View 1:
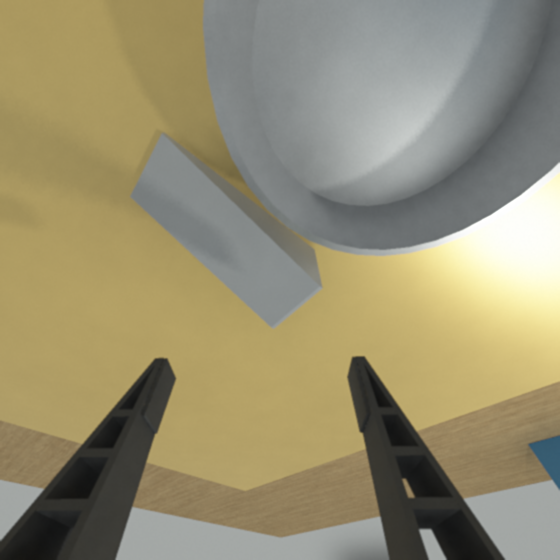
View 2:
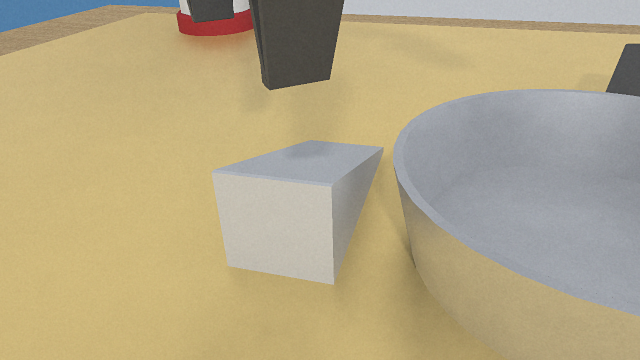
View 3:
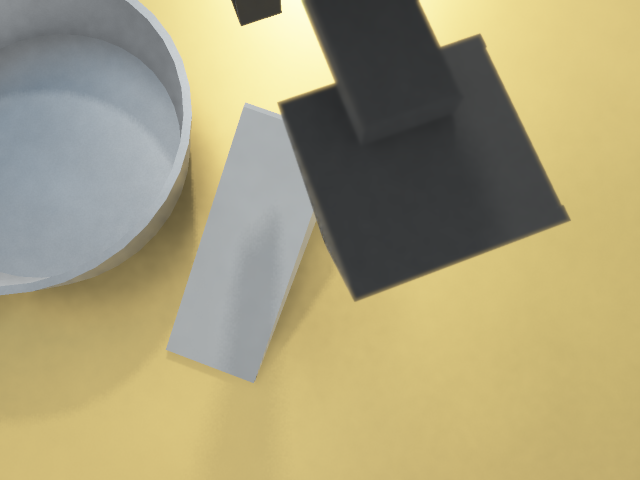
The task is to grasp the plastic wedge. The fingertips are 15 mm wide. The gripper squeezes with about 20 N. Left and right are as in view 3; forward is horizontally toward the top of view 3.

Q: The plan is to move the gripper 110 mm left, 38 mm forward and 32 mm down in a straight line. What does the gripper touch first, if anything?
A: Nothing
